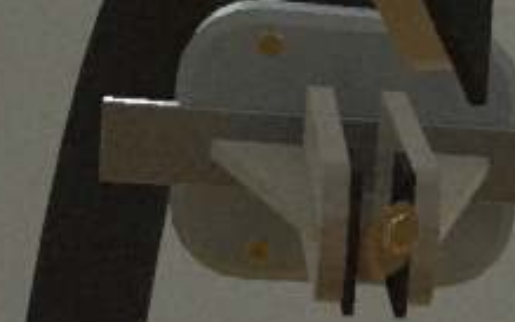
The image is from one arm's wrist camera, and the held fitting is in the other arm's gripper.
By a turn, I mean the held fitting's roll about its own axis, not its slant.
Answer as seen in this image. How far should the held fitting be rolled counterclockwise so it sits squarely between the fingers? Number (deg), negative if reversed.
13
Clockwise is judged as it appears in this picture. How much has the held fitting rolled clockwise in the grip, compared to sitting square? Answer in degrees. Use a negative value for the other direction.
13
